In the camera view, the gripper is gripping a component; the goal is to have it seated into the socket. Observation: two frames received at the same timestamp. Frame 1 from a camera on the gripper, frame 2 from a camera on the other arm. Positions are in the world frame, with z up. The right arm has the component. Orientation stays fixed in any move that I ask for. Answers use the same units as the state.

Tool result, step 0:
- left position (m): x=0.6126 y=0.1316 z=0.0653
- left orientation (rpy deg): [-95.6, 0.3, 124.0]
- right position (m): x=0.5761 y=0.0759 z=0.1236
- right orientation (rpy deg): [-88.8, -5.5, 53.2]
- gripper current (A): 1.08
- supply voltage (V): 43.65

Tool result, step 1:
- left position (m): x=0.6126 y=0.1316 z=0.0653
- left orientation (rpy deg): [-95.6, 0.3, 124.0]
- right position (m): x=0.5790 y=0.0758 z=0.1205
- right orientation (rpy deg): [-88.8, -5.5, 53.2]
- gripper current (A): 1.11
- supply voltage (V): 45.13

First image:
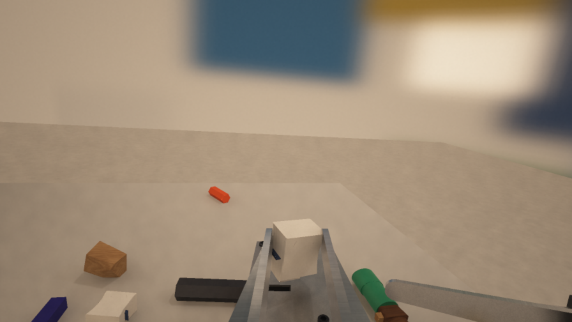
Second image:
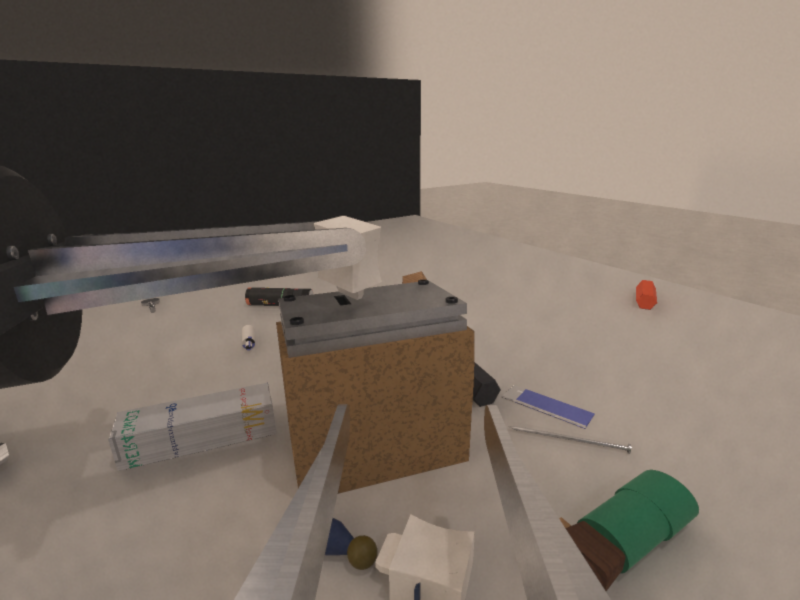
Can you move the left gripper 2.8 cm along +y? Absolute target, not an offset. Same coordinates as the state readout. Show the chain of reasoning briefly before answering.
Now at x=0.6126 y=0.1316 z=0.0653
Move by x=0.0000 y=0.0280 z=0.0000
x: 0.6126 + 0.0000 = 0.6126
y: 0.1316 + 0.0280 = 0.1596
z: 0.0653 + 0.0000 = 0.0653
Answer: x=0.6126 y=0.1596 z=0.0653
